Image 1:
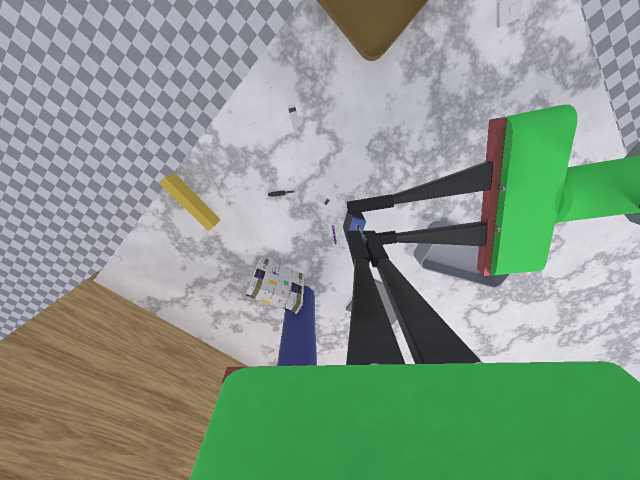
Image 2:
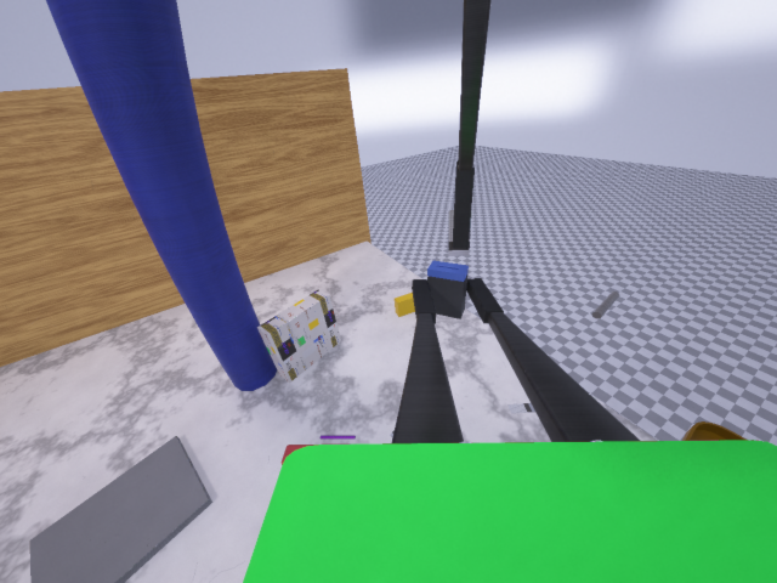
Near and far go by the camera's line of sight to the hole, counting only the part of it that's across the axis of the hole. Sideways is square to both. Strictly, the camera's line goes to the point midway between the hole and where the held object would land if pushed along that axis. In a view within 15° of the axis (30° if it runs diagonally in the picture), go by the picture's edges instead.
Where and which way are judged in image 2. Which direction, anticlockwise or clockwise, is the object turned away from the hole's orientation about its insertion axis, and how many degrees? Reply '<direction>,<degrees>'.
anticlockwise,16.0
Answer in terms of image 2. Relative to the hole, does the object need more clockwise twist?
Yes.
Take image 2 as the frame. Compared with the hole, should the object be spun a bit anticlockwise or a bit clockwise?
clockwise
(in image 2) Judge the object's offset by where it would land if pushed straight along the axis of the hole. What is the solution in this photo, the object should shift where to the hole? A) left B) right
A
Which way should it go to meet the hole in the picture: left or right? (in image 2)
Left
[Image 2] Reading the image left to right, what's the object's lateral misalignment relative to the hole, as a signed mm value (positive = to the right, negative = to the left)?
+6.0 mm
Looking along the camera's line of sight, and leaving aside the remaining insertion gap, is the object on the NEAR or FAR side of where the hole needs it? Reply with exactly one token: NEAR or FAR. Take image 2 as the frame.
FAR
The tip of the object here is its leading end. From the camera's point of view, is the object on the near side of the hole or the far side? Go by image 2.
The far side.
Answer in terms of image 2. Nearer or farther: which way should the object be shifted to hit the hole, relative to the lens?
Nearer
